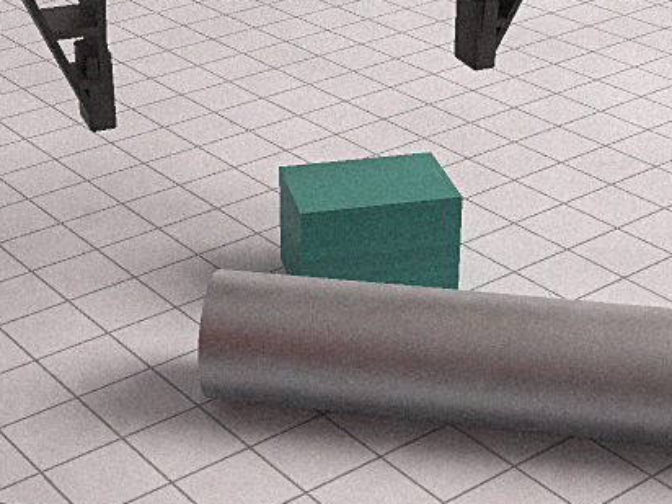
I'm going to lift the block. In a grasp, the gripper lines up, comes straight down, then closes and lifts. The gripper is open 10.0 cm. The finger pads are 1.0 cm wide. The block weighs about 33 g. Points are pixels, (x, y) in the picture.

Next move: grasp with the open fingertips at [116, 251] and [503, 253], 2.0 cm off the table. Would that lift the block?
No
